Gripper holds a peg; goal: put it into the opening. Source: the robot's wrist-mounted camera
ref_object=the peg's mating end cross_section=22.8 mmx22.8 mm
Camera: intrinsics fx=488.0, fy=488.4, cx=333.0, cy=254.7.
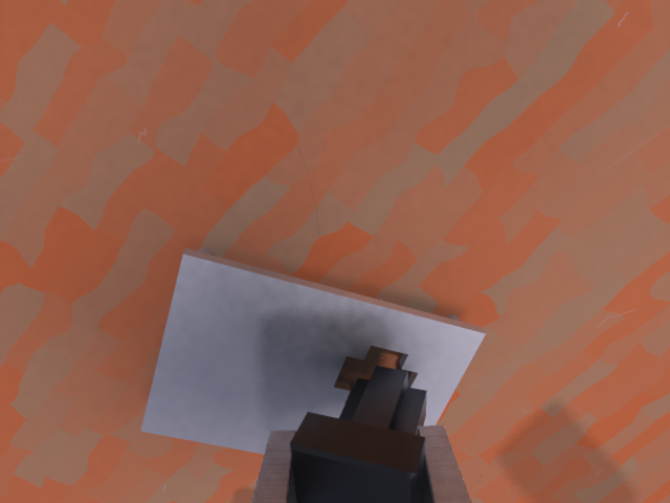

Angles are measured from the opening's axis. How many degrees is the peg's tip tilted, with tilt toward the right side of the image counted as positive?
23°
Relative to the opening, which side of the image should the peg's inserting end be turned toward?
Left
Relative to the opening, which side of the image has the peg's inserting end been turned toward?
Right
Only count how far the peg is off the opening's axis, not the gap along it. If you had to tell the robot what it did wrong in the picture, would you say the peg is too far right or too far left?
I'd say it's too far right.
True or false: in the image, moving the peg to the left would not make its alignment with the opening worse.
True
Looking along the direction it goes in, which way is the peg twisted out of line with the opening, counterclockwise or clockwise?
It's twisted 22° counterclockwise out of line.
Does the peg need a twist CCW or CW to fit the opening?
It needs a 22° twist CW.
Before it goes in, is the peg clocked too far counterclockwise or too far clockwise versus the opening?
counterclockwise
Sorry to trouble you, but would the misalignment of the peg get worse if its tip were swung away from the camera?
Yes
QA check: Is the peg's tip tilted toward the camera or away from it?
The tip is tilted 7° away from the camera.
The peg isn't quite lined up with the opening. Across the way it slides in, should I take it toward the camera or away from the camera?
toward
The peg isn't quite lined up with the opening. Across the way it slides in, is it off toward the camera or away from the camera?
away
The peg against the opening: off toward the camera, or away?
away
